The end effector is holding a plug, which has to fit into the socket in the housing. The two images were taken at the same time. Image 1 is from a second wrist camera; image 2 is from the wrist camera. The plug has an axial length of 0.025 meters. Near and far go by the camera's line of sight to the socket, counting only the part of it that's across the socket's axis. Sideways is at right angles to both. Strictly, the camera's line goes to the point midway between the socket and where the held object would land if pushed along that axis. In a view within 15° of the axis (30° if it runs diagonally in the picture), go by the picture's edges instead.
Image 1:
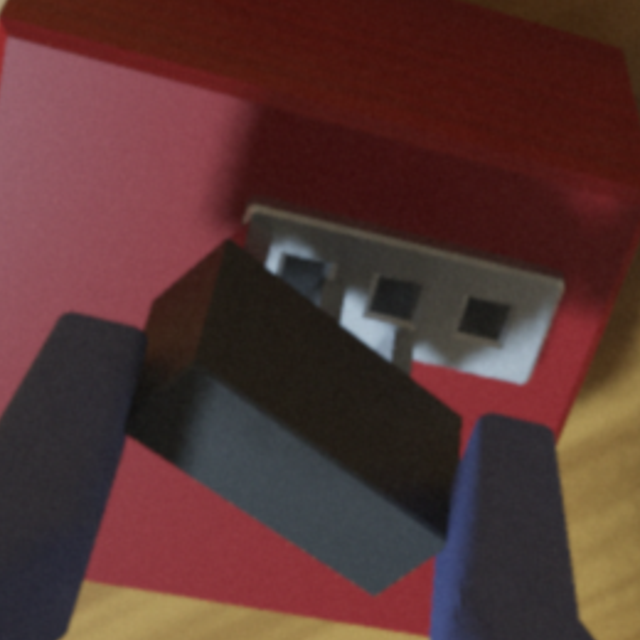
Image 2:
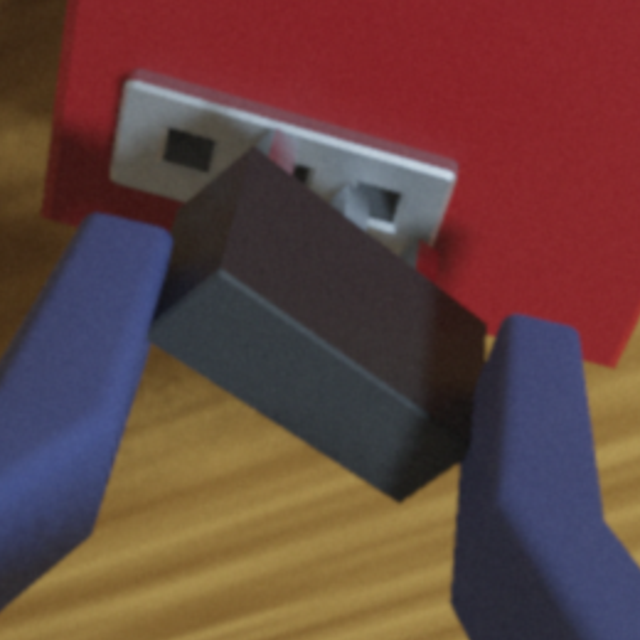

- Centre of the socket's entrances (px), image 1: (395, 301)
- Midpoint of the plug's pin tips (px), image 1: (326, 291)
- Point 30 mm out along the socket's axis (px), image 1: (390, 524)
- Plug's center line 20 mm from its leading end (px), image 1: (297, 447)
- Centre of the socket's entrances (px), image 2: (282, 180)
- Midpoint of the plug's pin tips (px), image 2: (351, 199)
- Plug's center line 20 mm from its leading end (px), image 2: (323, 354)
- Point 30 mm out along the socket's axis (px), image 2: (199, 449)
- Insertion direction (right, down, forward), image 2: [-0.01, -0.70, 0.72]
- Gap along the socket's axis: 0.0004 m
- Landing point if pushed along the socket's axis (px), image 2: (352, 196)
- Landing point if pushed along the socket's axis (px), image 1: (326, 289)

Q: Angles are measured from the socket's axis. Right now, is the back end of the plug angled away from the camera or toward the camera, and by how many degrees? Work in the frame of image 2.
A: Toward the camera, 5 degrees

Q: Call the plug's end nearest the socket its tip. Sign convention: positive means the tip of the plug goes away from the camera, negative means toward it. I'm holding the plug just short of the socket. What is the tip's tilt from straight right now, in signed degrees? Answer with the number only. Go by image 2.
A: 5

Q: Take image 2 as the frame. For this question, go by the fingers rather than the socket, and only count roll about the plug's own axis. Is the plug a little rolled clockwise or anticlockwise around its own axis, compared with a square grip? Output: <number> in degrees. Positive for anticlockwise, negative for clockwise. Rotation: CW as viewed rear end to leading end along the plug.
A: -29

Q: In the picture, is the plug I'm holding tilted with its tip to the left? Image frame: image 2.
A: Yes

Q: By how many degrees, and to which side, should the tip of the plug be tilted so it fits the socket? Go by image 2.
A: 2° to the right

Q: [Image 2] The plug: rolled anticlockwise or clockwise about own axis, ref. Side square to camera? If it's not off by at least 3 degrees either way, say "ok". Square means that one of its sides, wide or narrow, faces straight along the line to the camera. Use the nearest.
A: Clockwise

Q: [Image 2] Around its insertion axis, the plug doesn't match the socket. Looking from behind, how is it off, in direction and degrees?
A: Clockwise by 29°

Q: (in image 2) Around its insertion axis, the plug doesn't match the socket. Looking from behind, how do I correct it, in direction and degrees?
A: Counter-clockwise by 29°
